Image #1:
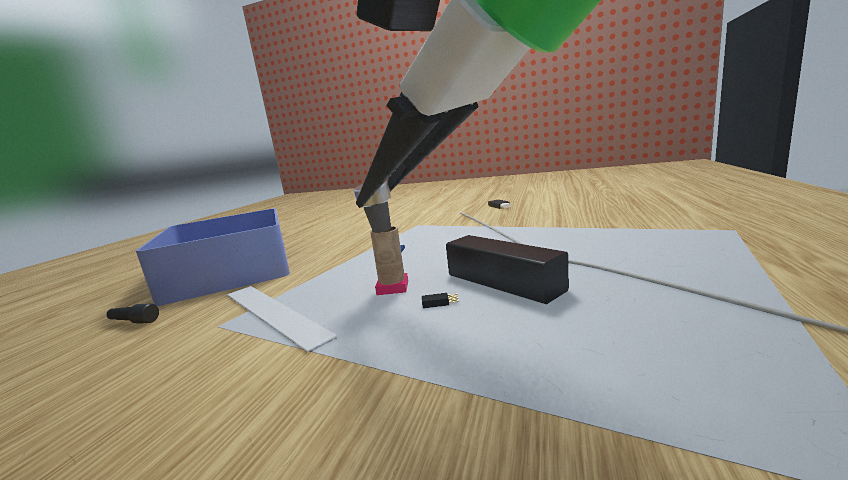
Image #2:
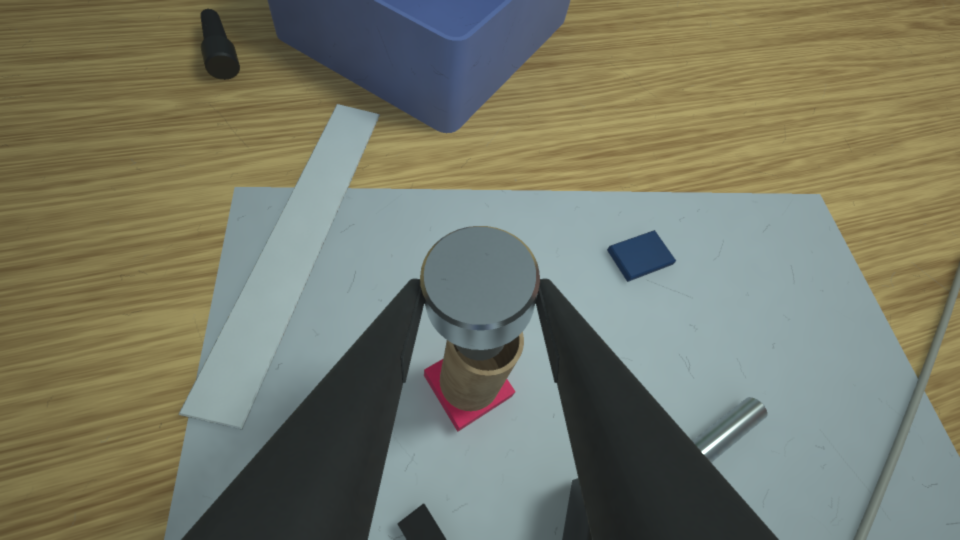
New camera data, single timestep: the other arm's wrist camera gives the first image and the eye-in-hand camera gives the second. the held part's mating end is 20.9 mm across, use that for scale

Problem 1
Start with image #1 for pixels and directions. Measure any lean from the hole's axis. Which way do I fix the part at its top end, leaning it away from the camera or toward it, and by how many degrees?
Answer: Away from the camera, 5°

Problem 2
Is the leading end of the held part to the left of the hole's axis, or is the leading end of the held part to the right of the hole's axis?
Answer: left

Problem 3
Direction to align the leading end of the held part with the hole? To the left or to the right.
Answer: right

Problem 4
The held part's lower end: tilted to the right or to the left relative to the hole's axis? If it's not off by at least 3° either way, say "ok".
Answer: right

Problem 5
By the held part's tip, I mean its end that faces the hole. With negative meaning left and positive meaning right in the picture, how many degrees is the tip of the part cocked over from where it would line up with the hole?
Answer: 5°

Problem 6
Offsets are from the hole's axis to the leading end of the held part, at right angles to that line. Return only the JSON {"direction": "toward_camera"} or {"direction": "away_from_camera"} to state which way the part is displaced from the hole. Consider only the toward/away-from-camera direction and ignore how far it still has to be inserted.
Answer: {"direction": "toward_camera"}

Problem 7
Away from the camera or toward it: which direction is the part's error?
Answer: Toward the camera.
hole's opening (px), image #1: x=383, y=229
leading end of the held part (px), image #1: x=381, y=228
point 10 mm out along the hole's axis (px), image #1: x=382, y=218
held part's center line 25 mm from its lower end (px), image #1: x=374, y=201
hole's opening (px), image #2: x=486, y=337
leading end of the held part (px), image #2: x=480, y=335
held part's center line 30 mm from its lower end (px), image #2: x=480, y=291
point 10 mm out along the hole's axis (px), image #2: x=490, y=325
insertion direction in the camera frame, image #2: [-0.13, 0.49, 0.87]
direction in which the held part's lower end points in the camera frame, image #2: [0.00, 0.50, 0.87]
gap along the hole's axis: 1 mm
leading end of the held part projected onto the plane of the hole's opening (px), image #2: x=479, y=336
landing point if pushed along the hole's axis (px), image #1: x=382, y=230

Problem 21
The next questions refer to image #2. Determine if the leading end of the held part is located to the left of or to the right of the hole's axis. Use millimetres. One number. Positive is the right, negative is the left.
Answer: -2

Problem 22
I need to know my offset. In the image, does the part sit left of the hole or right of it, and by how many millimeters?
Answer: Left of it, 2 mm
